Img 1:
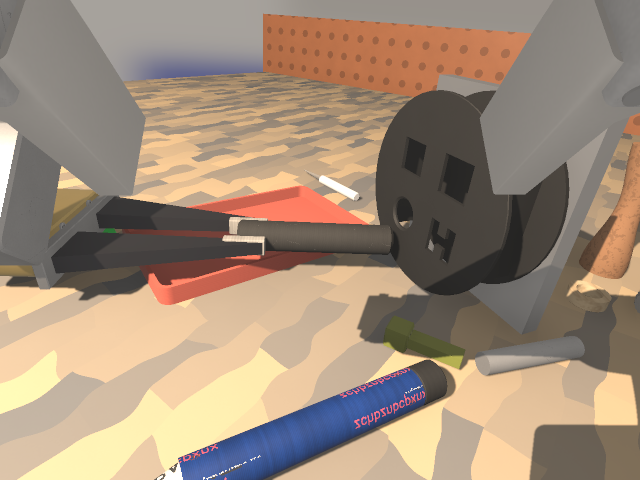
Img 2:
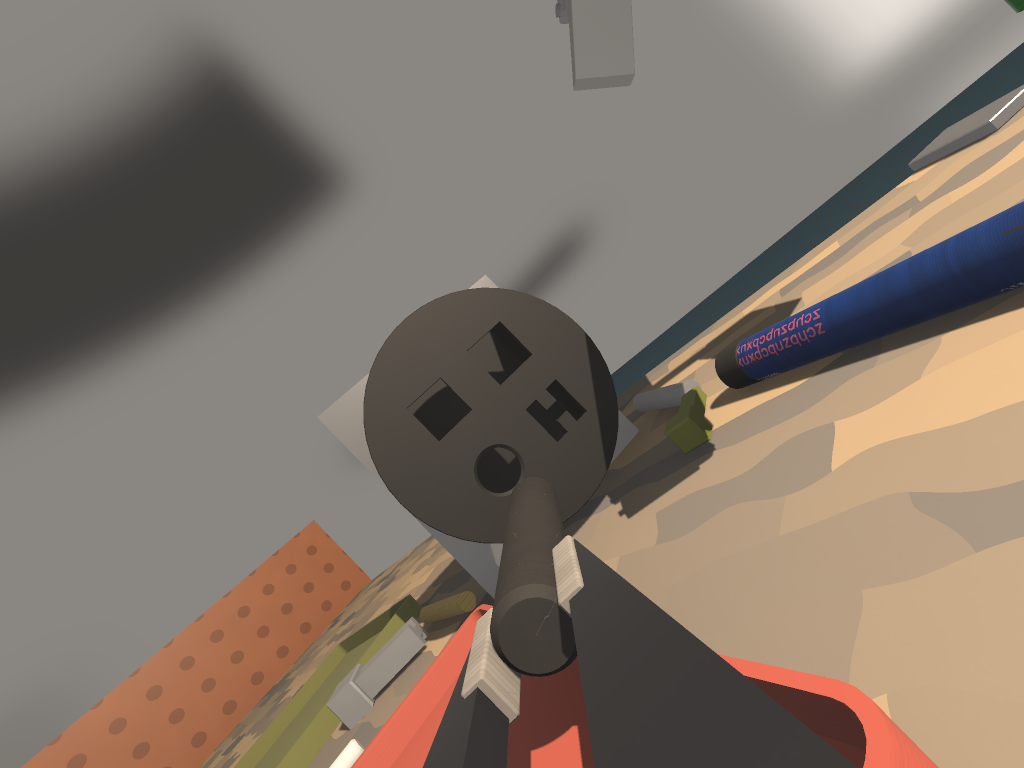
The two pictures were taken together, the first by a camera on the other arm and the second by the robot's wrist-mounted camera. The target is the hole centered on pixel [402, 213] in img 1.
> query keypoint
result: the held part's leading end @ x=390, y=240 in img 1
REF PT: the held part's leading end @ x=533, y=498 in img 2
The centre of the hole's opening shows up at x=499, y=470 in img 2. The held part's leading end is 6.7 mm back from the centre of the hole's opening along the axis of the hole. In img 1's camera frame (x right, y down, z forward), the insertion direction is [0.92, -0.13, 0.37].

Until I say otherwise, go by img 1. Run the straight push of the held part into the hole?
No. Tilt the held part's back end 10.2° down in the image and 17.4° closer to the camera, pivoting on its tip. Move the held part 0.0167 m up in the image and 0.0091 m closer to the camera. Then push it straight in.
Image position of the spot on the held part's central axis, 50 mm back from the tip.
x=318, y=237
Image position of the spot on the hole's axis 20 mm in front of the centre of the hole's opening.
x=376, y=217
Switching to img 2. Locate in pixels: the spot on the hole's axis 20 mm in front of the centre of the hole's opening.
x=508, y=468
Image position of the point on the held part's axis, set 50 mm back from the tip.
x=534, y=541
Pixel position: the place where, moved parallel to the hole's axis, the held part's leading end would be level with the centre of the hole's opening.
x=530, y=498
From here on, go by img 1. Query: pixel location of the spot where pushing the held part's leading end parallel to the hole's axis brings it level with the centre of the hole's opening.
x=398, y=238
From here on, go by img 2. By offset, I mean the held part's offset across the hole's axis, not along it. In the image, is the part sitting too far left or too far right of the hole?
Right
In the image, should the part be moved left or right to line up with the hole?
Left
